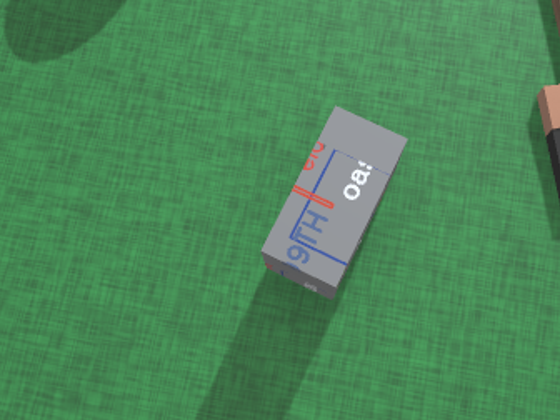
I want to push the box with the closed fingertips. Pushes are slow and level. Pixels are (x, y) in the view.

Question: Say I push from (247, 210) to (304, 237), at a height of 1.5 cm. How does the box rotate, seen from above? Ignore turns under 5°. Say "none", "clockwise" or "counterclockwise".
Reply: counterclockwise
